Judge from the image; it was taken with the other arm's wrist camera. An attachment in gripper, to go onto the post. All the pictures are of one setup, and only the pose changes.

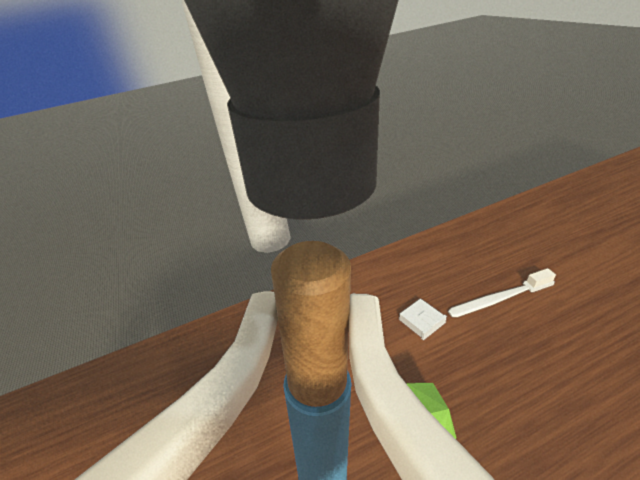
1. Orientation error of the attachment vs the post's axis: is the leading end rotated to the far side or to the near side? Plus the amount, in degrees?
0°
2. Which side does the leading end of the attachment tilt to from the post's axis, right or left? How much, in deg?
2° right
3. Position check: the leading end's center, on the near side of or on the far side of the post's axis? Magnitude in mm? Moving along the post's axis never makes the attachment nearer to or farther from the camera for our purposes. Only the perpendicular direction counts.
5 mm to the near side

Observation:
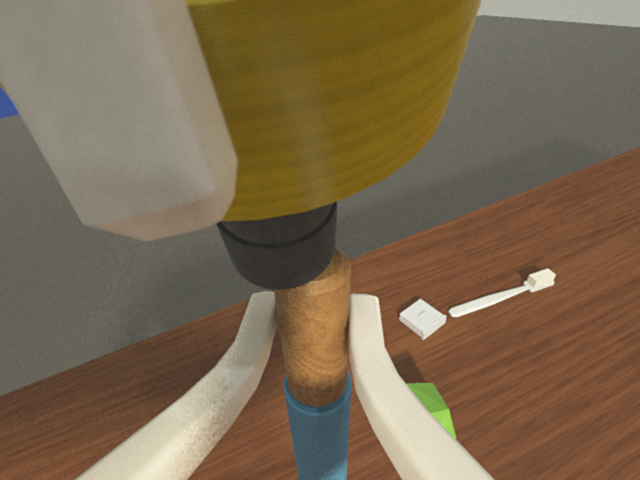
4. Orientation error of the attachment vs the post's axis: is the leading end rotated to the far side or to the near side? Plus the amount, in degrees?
18° to the far side

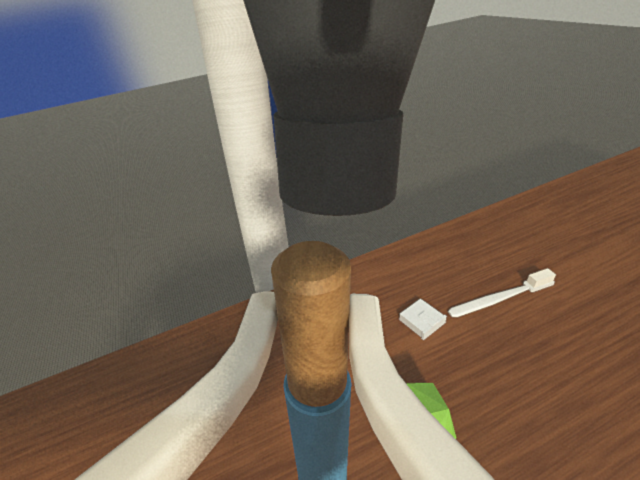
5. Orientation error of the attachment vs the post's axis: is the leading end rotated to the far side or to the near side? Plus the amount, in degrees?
9° to the near side
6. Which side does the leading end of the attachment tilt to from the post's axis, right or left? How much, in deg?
1° left
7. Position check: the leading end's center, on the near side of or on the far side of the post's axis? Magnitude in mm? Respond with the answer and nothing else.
1 mm to the far side

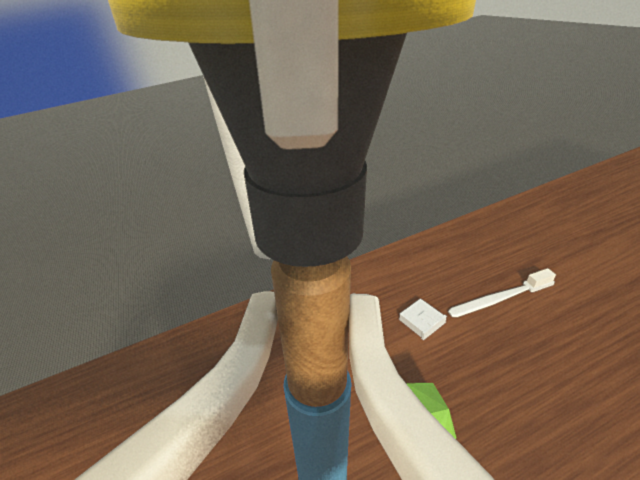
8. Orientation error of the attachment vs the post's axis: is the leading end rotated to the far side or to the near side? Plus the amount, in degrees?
0°
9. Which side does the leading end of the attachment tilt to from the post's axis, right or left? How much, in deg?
0°
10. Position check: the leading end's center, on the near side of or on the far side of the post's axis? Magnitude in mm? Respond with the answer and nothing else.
0 mm

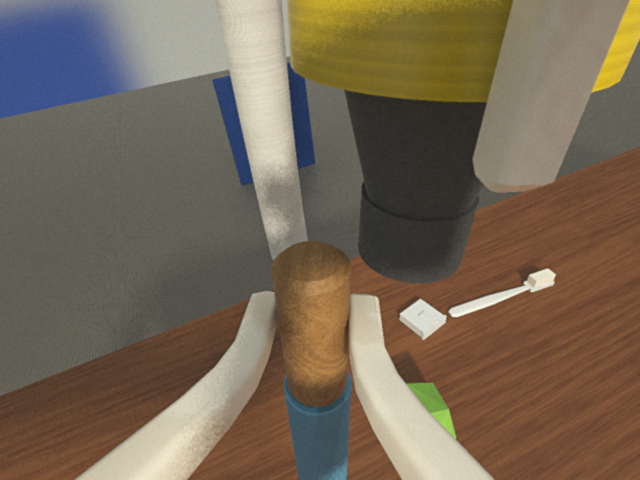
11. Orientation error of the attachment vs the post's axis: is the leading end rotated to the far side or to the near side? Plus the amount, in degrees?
1° to the near side
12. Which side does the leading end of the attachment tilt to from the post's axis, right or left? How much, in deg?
0°
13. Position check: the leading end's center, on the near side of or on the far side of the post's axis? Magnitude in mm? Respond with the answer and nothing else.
5 mm to the far side

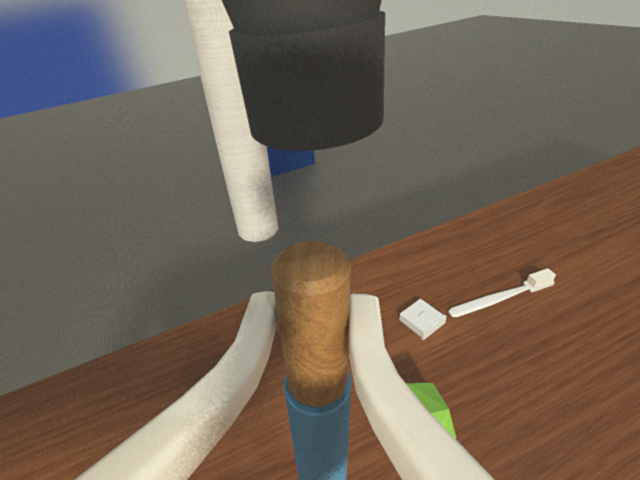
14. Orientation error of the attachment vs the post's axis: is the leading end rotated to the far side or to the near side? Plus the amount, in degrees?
0°
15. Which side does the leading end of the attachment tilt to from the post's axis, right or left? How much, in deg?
4° right
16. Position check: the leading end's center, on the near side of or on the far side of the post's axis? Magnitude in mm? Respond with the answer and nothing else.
0 mm
